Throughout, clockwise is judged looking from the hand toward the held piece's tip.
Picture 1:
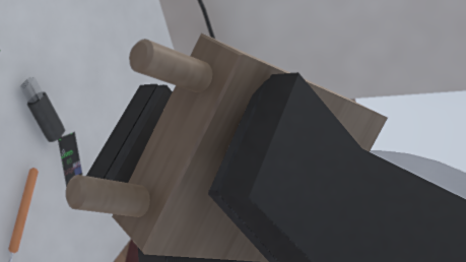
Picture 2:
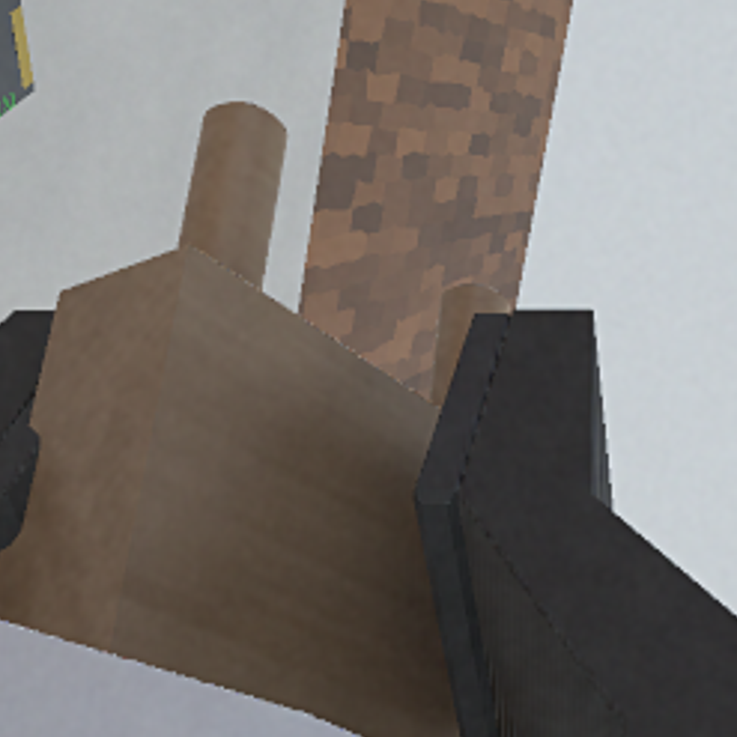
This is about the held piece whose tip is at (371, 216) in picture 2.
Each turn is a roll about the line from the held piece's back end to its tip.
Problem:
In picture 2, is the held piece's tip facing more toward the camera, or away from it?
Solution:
away
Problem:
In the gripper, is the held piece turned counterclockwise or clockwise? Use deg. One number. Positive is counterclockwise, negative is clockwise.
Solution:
27
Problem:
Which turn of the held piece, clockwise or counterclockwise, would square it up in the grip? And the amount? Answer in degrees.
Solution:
27° clockwise
